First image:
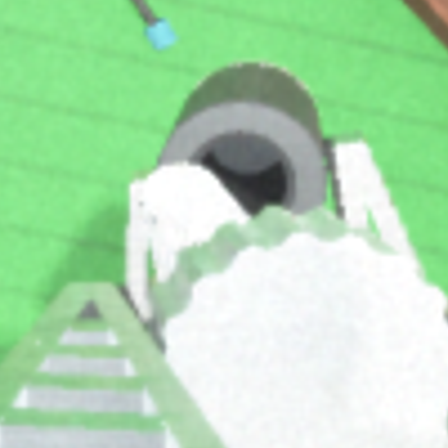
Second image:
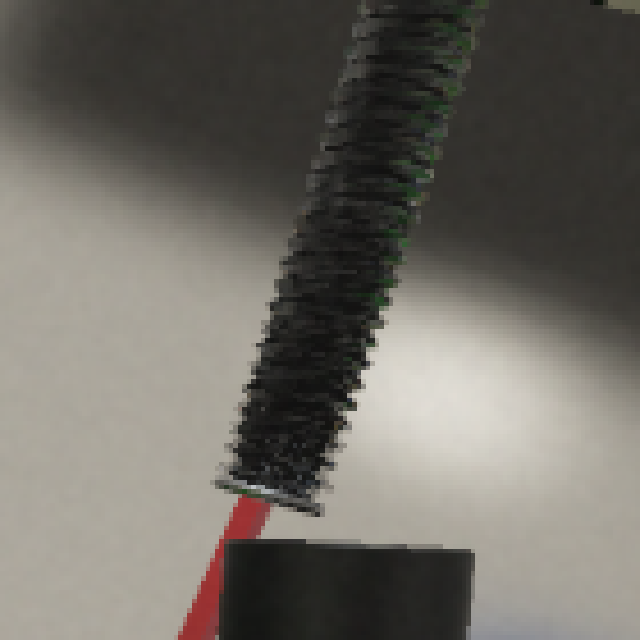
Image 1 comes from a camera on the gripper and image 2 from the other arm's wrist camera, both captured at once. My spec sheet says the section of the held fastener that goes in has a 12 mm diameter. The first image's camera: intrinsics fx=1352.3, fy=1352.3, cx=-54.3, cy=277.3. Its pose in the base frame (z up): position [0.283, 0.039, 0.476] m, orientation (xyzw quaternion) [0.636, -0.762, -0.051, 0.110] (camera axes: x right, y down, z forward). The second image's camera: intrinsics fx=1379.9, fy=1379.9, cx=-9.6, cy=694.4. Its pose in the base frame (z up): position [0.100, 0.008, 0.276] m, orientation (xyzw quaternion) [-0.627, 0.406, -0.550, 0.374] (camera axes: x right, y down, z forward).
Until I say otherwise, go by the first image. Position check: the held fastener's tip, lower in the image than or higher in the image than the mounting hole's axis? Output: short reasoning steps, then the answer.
Tip at (178, 202), mounting hole at (238, 186)
Gap along the axis ≈ 3.9 mm
Pushed straight in, it lands at (180, 197)
Its miss has a component of 13.7 px down in the image
Scale that way ≈ 6.74 px/mm
Offset = 13.7 / 6.74 = 2.0 mm
=> lower
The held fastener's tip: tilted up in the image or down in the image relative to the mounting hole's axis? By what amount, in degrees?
0°
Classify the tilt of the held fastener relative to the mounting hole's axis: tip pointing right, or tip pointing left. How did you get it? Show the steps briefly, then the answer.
Tip at (178, 202)
50 mm back along its center line: (253, 309)
If it were straight, that would be at (142, 302)
The difference has a component of 110.6 px right
At about 9.37 px/mm, that's 110.6 / 9.37 = 11.8 mm
Its tail end leans asin(11.8 / 50) = 14° that way, so its tip points left
=> left
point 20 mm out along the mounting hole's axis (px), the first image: (233, 217)
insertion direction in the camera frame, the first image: [0.24, -0.27, 0.93]
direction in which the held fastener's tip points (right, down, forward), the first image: [0.00, -0.28, 0.96]
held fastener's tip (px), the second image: (266, 501)
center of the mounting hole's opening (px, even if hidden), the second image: (347, 544)
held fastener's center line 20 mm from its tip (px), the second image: (328, 305)
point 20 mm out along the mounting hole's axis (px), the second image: (362, 344)
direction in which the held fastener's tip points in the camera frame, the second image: [-0.28, 0.95, 0.16]
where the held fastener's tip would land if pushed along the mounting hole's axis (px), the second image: (264, 540)
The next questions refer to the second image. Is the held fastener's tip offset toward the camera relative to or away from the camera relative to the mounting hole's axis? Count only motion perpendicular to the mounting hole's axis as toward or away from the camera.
toward
